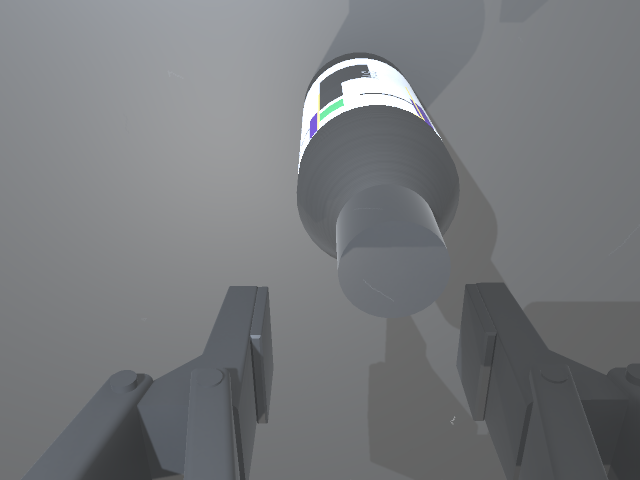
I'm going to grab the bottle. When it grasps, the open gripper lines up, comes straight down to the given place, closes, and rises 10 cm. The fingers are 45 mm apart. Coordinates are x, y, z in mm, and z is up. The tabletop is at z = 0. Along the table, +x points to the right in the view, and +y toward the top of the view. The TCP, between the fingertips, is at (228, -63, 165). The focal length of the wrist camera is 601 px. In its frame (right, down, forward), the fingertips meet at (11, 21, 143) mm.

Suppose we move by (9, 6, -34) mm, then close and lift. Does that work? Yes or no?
Yes
